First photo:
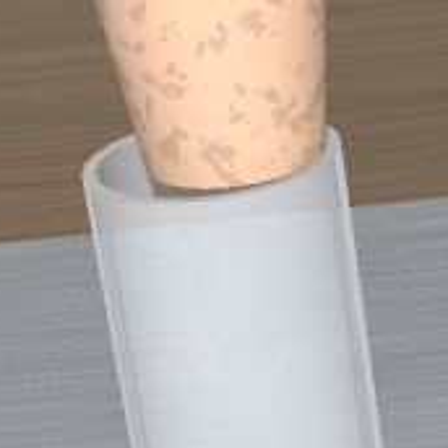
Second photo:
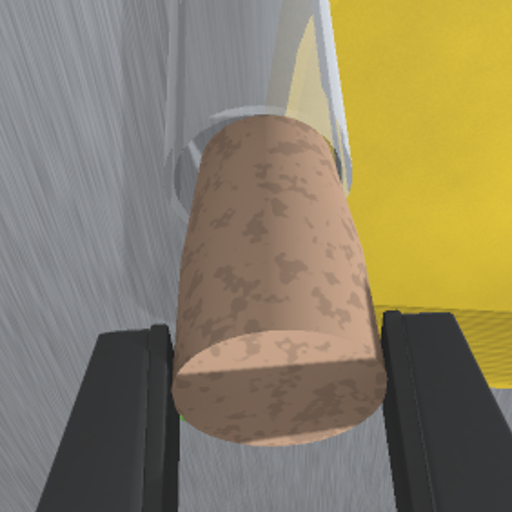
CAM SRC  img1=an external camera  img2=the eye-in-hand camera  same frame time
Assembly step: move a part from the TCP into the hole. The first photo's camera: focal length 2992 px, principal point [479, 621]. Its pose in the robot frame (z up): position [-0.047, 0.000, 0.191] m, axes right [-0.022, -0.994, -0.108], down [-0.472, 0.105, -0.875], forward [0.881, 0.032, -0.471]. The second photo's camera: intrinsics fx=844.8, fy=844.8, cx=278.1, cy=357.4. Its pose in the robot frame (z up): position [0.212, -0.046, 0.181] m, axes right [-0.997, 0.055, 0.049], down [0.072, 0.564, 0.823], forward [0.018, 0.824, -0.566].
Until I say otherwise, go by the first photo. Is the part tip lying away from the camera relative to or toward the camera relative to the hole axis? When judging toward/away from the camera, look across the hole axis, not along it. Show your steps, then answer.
The first photo: leading end at [236, 156], hole at [211, 156]
The second photo: leading end at [266, 168], hole at [258, 182]
Let g be the gap along the axis, d the offset away from the first photo's camera, and s the offset to the right in the first photo
s ≈ 2.3 mm
In the first photo it looks -0.3 mm out along the axis: 0.95 g + 0.32 d = -0.3
In the second photo it looks 1.1 mm across the axis (right is positive): -0.99 d - 0.14 s = 1.1
Solving: g = 0.2 mm, d = -1.4 mm
Final answer: toward
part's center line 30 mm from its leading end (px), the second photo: [278, 370]
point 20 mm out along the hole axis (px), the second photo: [264, 307]
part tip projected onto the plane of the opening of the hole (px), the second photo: [266, 167]
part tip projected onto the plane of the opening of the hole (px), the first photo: [236, 157]
